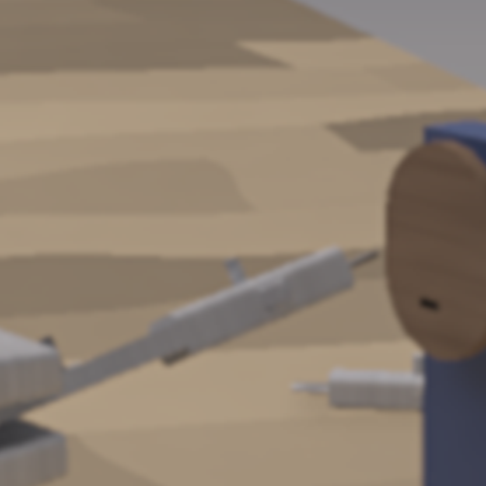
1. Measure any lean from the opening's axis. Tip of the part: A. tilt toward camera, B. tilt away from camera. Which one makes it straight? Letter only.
A

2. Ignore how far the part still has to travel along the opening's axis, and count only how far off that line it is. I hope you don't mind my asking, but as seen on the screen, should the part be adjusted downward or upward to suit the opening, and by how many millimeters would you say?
Downward, 9.3 mm

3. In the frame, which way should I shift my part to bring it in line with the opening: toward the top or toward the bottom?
bottom

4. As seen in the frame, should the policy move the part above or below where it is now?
Below

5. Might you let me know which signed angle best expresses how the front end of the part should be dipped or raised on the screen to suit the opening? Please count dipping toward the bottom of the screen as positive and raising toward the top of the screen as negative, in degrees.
+10°
